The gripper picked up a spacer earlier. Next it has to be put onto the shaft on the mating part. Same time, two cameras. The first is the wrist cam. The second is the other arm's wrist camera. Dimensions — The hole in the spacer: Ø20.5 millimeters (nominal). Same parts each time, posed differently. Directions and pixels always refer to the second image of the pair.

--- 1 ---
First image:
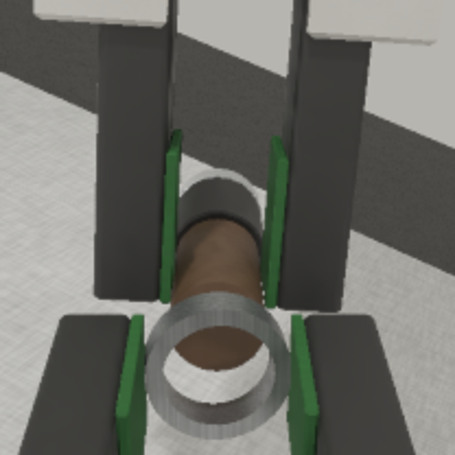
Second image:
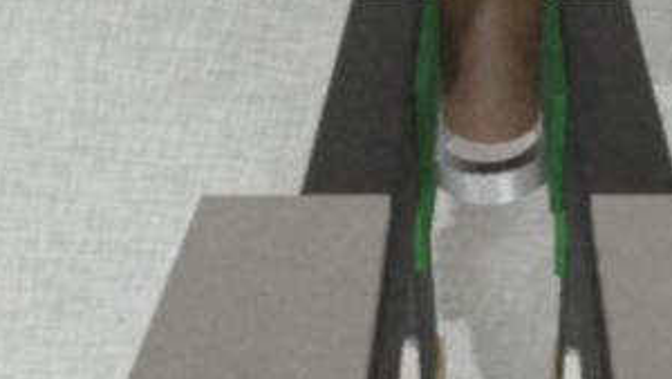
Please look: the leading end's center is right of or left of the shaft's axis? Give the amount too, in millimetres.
0 mm
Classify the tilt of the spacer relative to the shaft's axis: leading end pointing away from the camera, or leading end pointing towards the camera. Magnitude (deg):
towards, 1°
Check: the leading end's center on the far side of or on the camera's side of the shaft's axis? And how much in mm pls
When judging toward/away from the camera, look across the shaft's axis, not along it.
far side, 3 mm

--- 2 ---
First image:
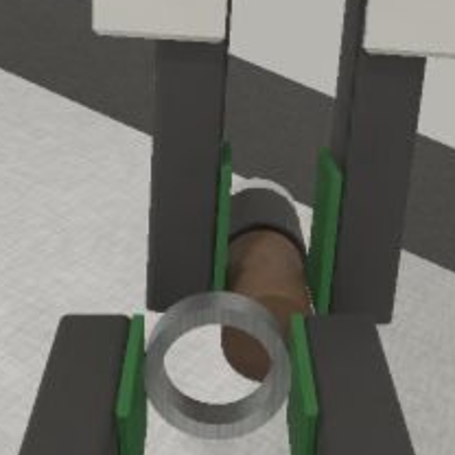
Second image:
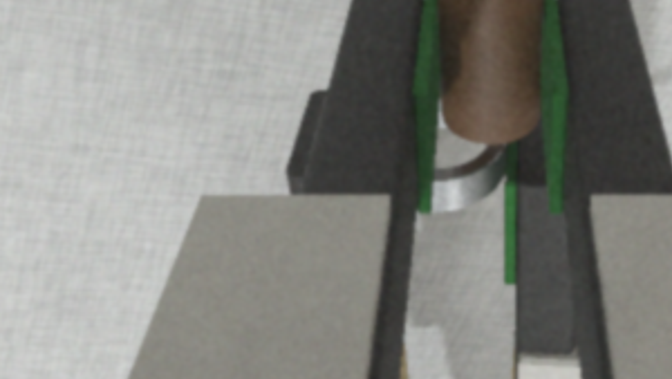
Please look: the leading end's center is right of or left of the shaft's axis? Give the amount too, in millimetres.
left, 10 mm
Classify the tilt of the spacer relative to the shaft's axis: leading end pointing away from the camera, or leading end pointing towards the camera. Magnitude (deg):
0°
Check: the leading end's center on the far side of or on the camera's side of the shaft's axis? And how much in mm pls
far side, 1 mm

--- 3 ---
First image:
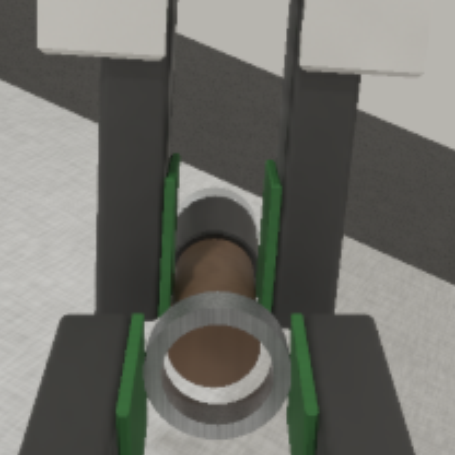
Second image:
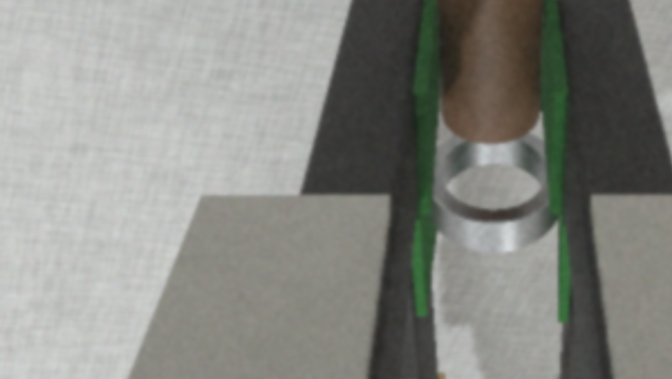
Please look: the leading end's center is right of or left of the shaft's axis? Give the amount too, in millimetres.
right, 1 mm
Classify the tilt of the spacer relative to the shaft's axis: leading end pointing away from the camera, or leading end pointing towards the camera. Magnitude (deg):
0°
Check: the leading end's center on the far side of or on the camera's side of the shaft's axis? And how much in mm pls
camera's side, 4 mm
